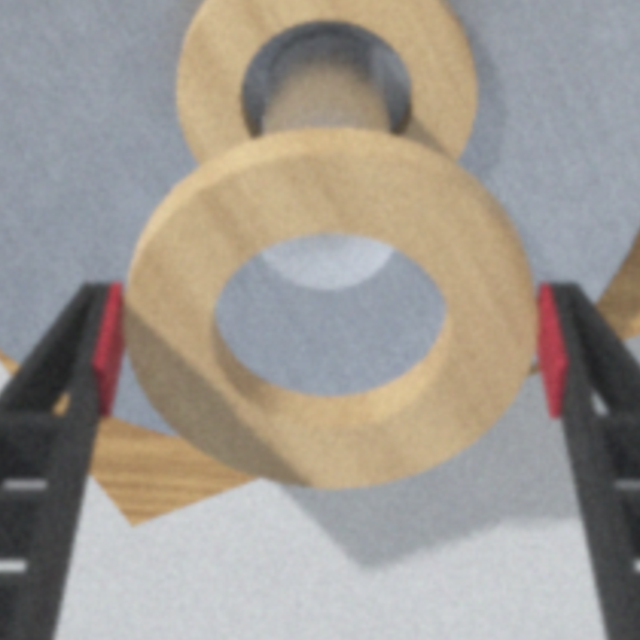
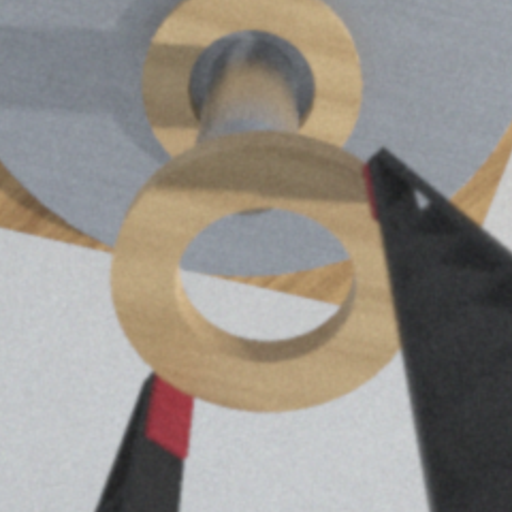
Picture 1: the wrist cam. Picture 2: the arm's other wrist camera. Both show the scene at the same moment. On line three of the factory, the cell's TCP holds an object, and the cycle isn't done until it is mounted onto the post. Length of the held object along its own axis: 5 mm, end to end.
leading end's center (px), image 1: (330, 305)
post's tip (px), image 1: (326, 230)
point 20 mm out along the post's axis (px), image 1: (325, 329)
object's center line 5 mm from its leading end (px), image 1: (330, 333)
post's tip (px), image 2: (244, 168)
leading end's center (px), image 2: (266, 267)
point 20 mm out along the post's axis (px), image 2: (239, 230)
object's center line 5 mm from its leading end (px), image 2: (265, 287)
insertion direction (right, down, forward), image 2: [0.01, -0.43, 0.90]
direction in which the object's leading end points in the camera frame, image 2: [0.01, -0.43, 0.90]
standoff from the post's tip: 23.3 mm
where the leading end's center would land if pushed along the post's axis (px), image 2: (269, 191)
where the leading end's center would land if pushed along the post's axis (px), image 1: (330, 190)

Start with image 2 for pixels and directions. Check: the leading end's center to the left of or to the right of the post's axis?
right

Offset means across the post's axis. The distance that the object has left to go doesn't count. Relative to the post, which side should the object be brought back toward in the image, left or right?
Left

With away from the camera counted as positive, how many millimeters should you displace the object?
-3.8 mm

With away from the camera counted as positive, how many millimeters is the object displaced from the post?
3.8 mm

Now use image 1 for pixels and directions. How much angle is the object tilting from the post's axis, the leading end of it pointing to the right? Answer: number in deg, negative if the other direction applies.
0
